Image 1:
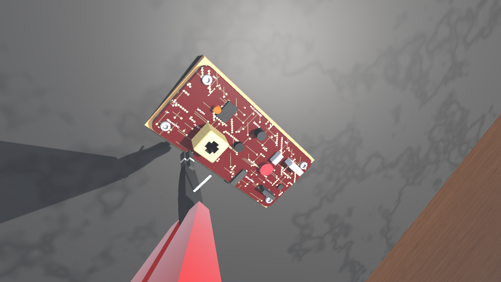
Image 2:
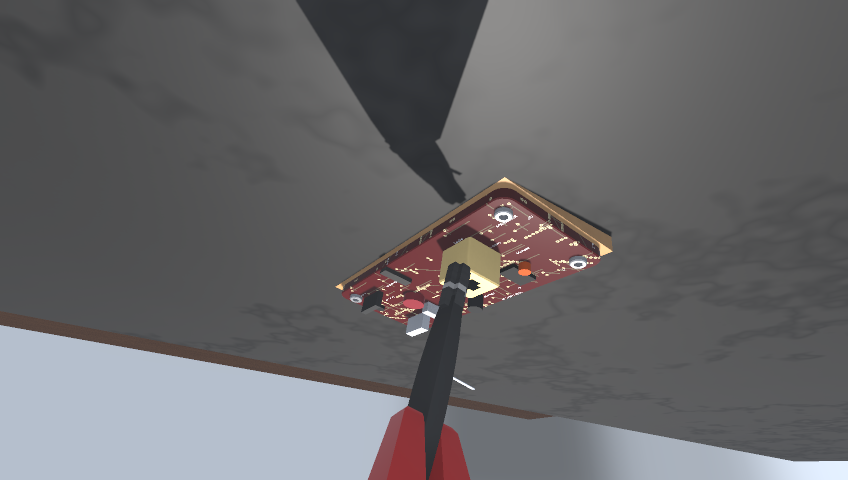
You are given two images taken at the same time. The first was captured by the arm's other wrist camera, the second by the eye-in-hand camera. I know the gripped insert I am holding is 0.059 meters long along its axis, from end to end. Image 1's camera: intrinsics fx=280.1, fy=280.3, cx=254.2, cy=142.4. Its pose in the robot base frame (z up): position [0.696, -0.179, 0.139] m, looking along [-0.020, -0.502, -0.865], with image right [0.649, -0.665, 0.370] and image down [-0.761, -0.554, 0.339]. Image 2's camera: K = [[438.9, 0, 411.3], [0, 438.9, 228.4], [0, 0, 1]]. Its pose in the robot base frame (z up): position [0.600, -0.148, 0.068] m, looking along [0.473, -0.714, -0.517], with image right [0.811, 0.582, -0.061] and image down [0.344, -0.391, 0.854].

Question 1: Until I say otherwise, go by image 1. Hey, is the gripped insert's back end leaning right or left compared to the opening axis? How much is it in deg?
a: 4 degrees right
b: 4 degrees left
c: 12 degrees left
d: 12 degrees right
b
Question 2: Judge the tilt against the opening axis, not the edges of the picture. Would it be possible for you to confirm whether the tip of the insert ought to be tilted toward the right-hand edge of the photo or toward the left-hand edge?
It ought to be tilted toward the left-hand edge.
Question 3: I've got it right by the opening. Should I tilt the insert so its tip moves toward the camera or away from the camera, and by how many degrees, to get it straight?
Tip away from the camera, 5°
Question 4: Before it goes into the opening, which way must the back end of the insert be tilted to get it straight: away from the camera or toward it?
The back end must be tilted 5° toward the camera.
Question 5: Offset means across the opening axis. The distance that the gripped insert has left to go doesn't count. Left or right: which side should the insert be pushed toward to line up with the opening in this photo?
right
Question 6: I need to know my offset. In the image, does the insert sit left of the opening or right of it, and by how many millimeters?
Left of it, 12.1 mm
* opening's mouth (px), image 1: (211, 147)
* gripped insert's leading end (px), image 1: (186, 155)
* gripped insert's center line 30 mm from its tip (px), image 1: (190, 198)
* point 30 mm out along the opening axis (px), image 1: (224, 181)
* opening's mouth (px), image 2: (468, 284)
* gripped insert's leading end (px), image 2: (460, 267)
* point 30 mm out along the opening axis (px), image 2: (458, 391)
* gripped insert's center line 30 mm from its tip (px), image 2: (433, 378)
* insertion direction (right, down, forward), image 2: [0.15, -0.81, 0.57]
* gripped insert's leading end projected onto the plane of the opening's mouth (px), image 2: (460, 262)
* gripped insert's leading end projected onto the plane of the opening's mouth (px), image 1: (186, 153)
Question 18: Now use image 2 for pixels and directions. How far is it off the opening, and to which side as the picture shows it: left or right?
2.8 mm to the left
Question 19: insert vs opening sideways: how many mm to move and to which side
2.8 mm, right
